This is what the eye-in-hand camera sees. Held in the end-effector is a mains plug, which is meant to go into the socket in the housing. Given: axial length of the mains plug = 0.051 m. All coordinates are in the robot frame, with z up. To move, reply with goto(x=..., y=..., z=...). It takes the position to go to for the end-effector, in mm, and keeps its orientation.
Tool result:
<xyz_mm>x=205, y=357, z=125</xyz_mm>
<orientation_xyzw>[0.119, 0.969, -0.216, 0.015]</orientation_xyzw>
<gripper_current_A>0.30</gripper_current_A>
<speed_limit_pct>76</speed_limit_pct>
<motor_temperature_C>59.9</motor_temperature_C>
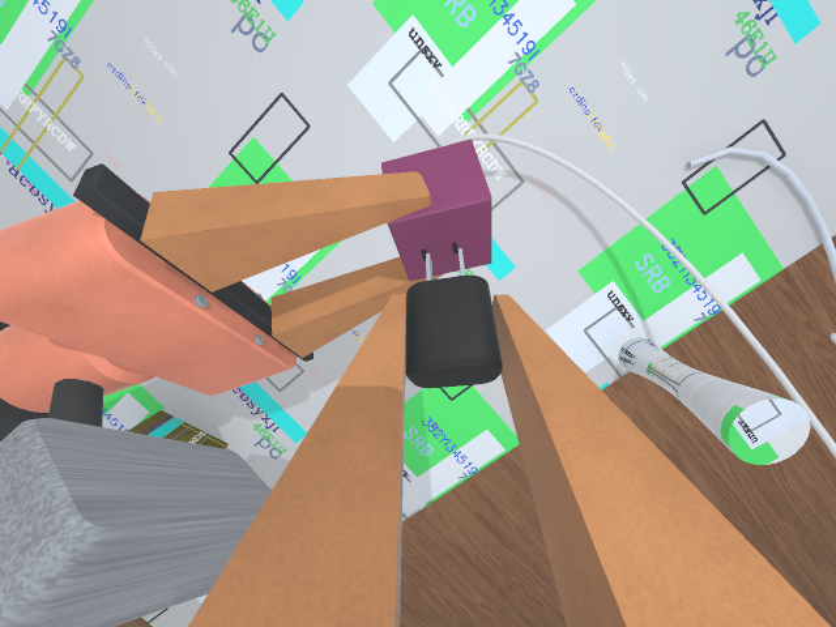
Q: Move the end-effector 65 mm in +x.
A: goto(x=270, y=357, z=125)
